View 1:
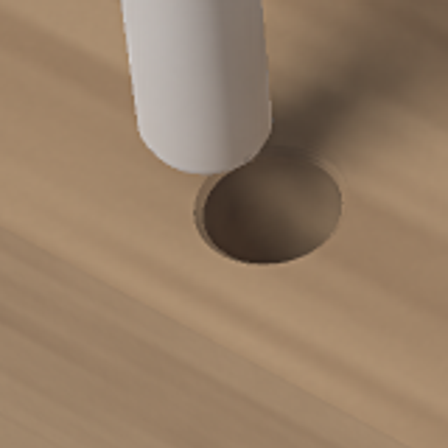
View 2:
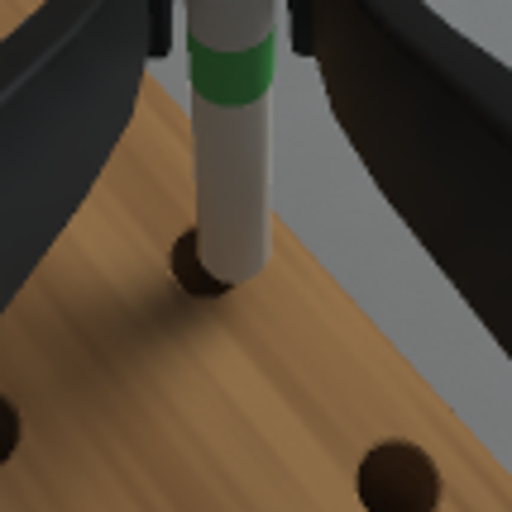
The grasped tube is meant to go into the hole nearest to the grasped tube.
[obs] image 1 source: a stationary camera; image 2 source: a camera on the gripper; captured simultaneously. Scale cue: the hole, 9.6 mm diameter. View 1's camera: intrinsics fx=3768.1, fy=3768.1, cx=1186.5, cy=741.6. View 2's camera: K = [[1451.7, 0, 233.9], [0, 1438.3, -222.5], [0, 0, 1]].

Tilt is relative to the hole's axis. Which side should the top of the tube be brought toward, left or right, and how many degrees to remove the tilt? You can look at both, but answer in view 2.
Right, 7°

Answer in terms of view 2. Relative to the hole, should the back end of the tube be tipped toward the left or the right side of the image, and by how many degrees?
Toward the right side, 7 degrees

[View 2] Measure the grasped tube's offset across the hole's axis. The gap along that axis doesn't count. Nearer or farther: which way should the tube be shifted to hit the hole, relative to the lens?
Farther

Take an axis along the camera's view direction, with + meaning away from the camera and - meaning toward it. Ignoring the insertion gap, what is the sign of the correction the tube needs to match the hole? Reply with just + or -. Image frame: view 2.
+

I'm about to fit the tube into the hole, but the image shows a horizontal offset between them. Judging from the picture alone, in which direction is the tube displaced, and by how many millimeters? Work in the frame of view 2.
Right, 3.2 mm.

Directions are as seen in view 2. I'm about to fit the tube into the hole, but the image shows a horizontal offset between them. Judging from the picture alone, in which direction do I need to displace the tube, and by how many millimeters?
Left, 3.2 mm.

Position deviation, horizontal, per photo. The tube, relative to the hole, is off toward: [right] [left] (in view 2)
Right
